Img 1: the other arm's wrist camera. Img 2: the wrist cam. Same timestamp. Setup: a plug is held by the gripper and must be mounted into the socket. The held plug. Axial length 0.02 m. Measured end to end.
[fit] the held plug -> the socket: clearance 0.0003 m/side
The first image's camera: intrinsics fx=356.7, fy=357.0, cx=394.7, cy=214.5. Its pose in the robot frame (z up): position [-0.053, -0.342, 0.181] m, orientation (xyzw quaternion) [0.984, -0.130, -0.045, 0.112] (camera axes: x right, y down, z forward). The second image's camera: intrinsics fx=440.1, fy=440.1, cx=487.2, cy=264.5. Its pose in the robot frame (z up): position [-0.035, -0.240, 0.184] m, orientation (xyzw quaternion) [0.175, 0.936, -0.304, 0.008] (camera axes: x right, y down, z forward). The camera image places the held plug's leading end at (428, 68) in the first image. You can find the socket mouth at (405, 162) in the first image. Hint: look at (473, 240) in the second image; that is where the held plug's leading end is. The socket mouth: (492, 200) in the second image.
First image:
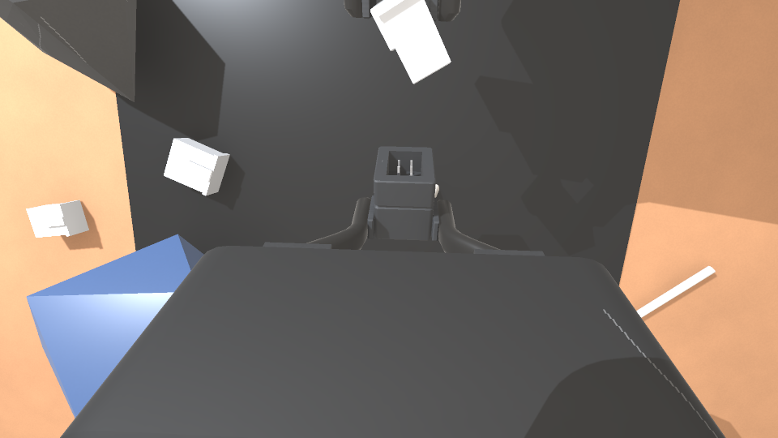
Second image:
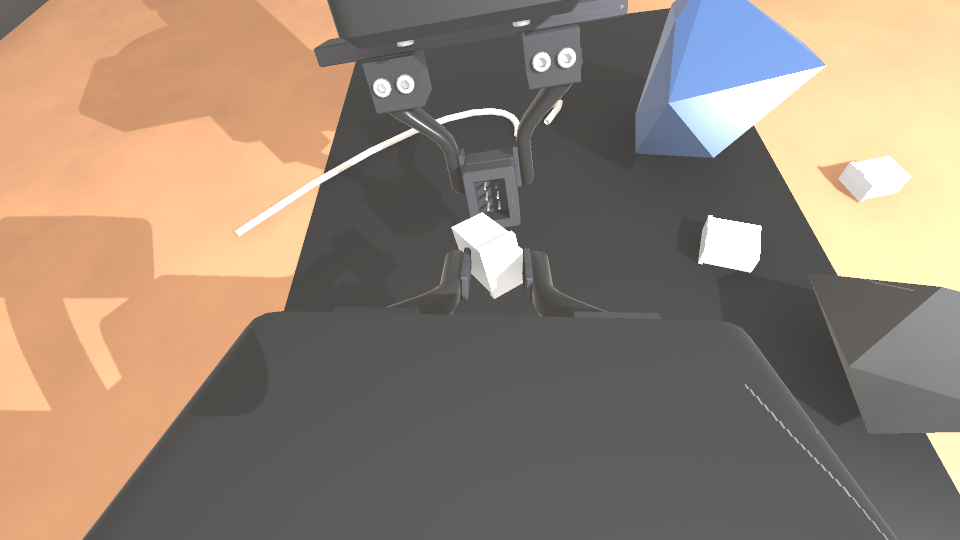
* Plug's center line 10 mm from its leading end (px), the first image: (411, 32)
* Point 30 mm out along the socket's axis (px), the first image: (408, 66)
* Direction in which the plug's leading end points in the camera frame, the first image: [0.48, 0.73, 0.48]
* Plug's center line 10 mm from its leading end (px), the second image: (487, 252)
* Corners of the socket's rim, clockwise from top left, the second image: (473, 182), (504, 177), (510, 218), (480, 221)
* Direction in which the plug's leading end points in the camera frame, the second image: [-0.47, -0.43, 0.77]
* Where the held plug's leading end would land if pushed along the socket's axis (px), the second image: (477, 202)
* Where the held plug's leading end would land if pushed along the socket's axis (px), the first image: (422, 163)
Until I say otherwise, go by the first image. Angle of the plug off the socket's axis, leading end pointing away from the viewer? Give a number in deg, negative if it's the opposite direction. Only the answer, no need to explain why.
-2
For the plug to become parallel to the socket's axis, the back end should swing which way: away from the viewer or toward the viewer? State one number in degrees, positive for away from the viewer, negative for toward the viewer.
-2
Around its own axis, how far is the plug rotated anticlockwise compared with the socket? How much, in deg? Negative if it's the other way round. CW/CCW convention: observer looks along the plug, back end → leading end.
+6
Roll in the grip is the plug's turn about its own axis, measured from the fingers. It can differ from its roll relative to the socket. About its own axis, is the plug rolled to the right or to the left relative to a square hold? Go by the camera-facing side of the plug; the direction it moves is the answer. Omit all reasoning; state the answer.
Right
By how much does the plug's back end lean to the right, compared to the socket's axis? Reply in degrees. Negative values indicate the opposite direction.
-30
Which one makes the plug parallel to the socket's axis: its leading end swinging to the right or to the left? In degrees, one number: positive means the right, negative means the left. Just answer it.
-30
